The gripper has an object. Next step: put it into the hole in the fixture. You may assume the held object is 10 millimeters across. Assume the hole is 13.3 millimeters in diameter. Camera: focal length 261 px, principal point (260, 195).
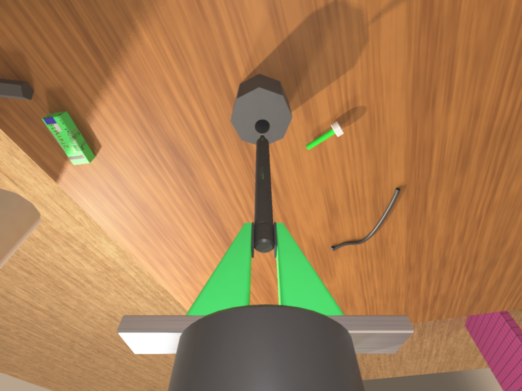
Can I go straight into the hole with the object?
Yes. It's lined up and straight, so push it straight in.

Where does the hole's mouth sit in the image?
(262, 126)

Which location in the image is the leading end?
(262, 134)

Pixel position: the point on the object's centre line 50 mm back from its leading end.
(262, 167)

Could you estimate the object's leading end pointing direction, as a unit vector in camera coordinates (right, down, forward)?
[0.00, -0.63, 0.77]

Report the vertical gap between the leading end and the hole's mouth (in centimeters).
1.31 cm

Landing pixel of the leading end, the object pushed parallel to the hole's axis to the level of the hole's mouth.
(262, 127)

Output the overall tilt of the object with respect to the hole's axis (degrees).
0.2 deg

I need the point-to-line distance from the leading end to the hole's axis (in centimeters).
0.09 cm
